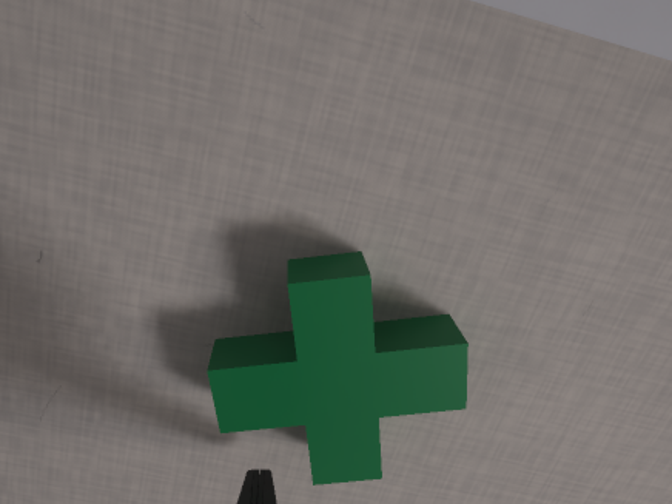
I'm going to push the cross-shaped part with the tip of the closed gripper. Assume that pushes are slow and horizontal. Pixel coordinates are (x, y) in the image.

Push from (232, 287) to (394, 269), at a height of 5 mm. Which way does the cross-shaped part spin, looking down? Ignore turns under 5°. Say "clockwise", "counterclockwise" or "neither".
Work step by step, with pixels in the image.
In the image, it goes mostly right.
The center of mass is at (336, 372). Projected to the push's height, it's at (335, 365).
The push's line passes above the center of mass.
Pushing right, above the center of mass, turns it clockwise.
Answer: clockwise
